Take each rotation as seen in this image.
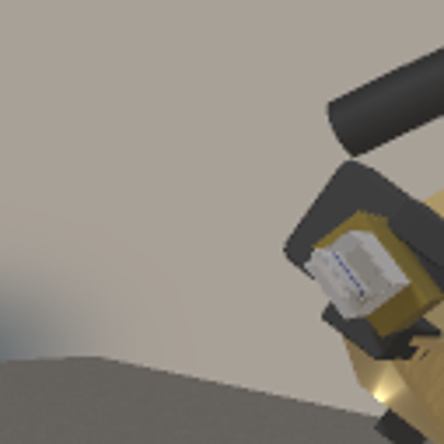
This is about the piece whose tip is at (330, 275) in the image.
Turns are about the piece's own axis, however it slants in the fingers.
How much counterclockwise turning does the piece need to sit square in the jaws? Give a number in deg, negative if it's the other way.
17
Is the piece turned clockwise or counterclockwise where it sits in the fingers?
clockwise
